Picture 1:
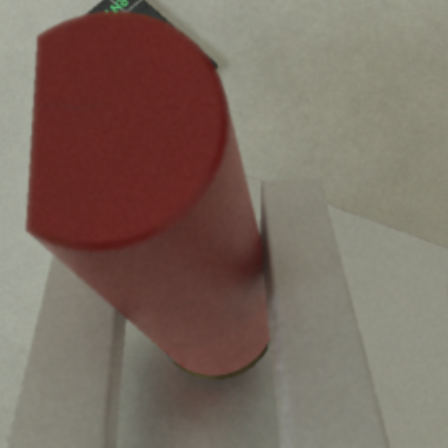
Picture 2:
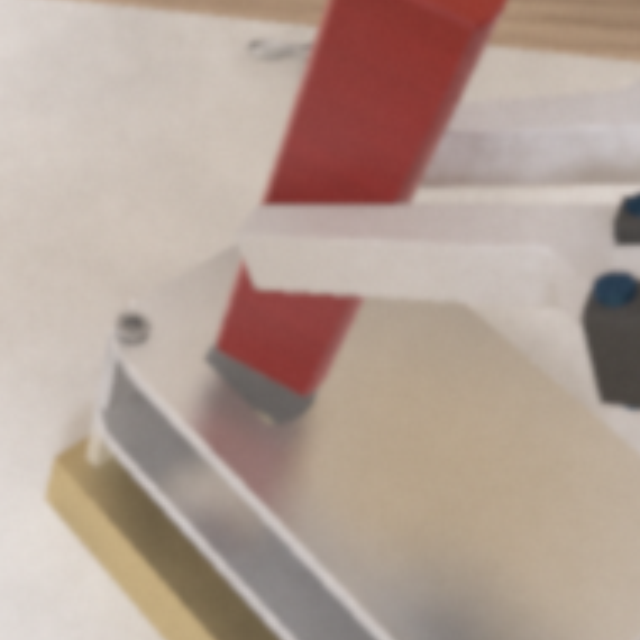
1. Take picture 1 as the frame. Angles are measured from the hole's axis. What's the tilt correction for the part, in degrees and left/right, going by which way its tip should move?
6° left
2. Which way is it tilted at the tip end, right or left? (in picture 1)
right
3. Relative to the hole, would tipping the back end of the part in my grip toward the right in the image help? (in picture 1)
Yes
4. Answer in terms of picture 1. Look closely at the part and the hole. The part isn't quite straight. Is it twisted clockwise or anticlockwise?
anticlockwise
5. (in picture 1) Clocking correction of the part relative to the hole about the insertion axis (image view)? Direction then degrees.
CW 22 deg
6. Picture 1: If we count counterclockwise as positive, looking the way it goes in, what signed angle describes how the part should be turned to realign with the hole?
-22°
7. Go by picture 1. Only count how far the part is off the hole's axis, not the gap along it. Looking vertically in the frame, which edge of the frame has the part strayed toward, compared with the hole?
The bottom edge
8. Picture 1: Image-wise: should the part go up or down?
Up
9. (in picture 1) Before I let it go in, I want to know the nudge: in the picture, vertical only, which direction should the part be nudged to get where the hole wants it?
Up
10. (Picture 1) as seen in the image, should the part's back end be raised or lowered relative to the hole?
it should be raised.
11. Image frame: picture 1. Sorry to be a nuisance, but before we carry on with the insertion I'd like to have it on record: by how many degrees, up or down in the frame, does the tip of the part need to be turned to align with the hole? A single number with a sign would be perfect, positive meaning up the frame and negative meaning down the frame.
-3°
